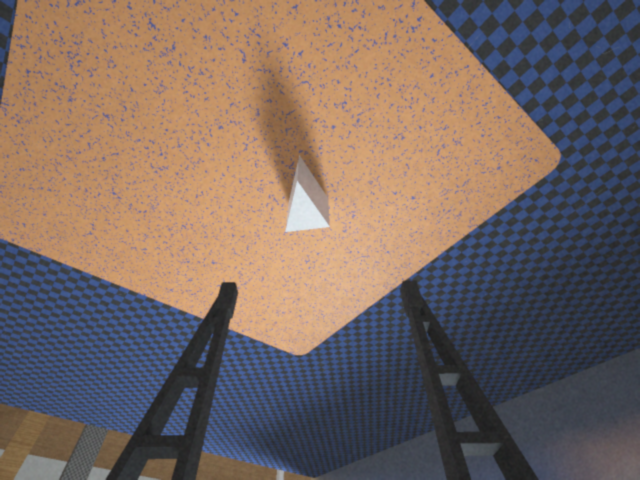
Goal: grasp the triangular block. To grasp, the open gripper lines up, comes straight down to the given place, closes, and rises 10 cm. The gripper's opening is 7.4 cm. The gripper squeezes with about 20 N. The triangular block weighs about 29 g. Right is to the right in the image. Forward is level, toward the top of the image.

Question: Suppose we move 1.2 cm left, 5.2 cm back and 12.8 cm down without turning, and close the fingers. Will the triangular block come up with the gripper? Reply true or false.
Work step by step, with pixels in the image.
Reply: Open fingertips: [259, 214] and [347, 213]
Their height above the table: 2.2 cm
Way in: clear.
The fingers overlap it by 1.8 cm from their tips.
Width at the pads: 3.5 cm
Once gripped, the pads press on it head-on.
Weight: about 29 g
Center of mass: [304, 199], 1.4 cm horizontally from the middle of where it's gripped
The pads can hold that.
Answer: true

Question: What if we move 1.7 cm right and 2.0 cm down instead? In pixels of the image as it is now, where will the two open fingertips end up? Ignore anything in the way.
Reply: [278, 256] and [426, 255]

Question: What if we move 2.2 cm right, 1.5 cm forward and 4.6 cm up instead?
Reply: [274, 364] and [504, 362]
